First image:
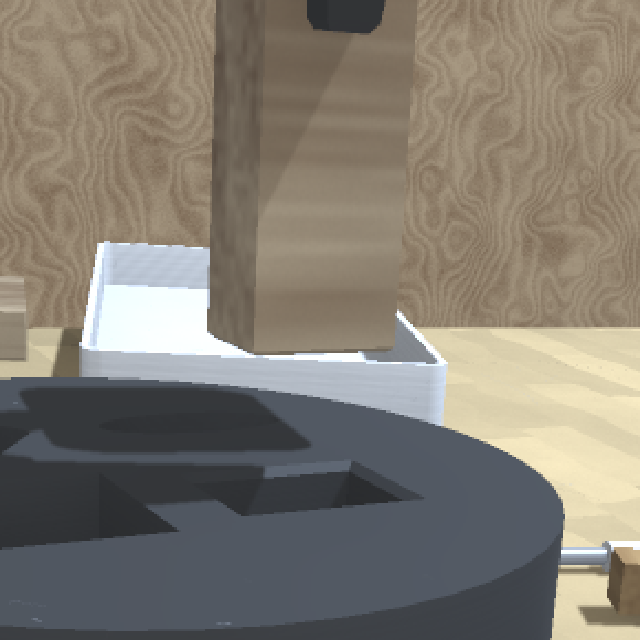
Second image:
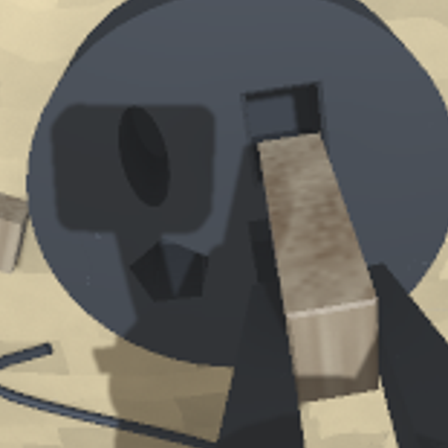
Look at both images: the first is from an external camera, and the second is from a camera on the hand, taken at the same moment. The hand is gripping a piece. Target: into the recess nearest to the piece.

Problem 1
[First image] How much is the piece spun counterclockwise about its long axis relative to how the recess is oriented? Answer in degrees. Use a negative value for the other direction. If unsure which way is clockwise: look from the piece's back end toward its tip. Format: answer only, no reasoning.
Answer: 0
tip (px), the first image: (300, 344)
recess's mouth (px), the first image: (301, 486)
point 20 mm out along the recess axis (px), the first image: (307, 372)
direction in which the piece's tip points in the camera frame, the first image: [-0.08, 0.94, 0.34]
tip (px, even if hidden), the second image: (293, 176)
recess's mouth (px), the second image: (287, 136)
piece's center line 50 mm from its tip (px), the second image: (318, 281)
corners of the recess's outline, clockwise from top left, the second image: (245, 97), (317, 85), (326, 173), (258, 184)
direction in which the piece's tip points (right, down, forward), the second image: [-0.01, -0.33, 0.94]
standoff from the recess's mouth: 24.5 mm
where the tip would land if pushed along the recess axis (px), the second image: (284, 139)
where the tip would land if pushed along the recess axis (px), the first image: (293, 484)
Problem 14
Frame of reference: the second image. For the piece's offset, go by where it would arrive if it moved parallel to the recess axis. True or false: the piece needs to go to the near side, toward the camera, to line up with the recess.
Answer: True
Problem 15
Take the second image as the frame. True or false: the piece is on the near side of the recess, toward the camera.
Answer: False
